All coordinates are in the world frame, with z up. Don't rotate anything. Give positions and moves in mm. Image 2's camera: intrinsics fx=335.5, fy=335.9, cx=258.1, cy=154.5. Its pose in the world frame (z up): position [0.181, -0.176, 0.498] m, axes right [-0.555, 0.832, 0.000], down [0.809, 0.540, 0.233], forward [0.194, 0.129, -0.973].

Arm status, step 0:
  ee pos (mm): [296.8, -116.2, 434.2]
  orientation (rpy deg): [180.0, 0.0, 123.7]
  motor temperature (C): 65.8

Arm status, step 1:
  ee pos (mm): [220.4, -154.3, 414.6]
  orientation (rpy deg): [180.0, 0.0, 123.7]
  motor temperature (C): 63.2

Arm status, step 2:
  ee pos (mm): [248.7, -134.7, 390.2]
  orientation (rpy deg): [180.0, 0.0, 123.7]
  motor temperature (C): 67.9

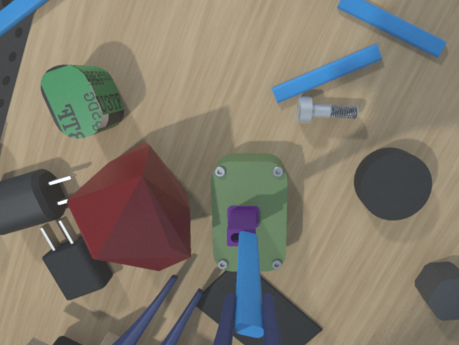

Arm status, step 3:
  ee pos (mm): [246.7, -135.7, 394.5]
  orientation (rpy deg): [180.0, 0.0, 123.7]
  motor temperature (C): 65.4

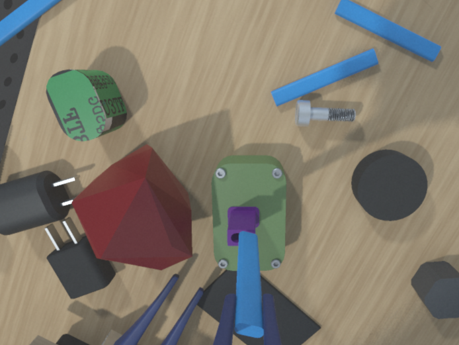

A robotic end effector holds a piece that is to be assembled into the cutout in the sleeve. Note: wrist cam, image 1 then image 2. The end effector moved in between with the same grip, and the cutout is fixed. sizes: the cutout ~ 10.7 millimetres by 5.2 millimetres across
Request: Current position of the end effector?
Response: [246.7, -135.7, 394.5]
